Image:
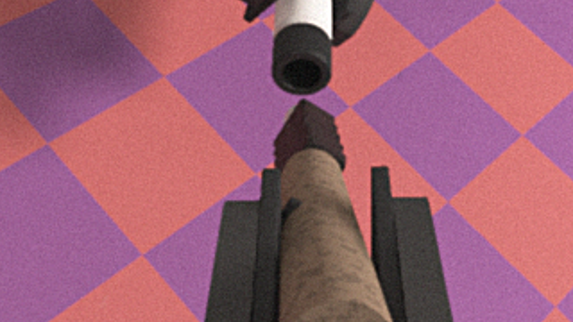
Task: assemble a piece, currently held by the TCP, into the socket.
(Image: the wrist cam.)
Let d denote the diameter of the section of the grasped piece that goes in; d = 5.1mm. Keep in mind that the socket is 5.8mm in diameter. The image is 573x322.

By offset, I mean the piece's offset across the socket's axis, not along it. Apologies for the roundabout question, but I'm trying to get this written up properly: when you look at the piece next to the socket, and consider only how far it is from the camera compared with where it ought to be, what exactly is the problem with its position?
It's too close to the camera
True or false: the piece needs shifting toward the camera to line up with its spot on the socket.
False
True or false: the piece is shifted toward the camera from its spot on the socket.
True
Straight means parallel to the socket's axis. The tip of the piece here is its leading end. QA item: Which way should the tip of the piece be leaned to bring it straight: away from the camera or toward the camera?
The tip should be leaned 30.3° toward the camera.
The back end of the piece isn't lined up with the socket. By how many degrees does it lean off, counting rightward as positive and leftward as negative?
+2.4°
